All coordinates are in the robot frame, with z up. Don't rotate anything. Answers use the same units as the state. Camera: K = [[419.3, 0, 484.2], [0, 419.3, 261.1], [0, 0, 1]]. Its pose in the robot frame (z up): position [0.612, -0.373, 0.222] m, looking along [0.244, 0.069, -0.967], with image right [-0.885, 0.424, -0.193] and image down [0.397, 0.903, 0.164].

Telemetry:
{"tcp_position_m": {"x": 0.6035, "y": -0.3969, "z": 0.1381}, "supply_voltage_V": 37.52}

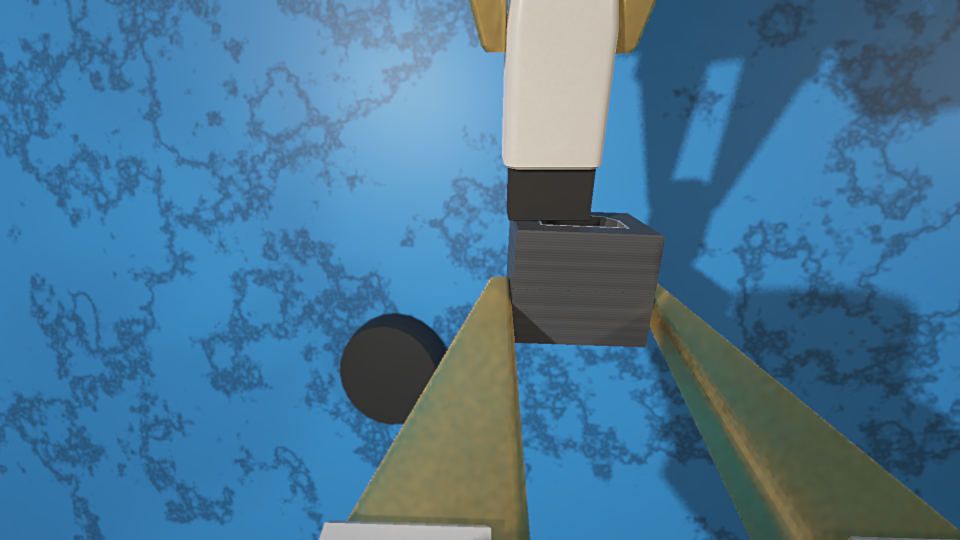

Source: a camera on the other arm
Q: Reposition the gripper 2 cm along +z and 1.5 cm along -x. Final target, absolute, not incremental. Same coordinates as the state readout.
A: {"x": 0.5885, "y": -0.3969, "z": 0.1581}
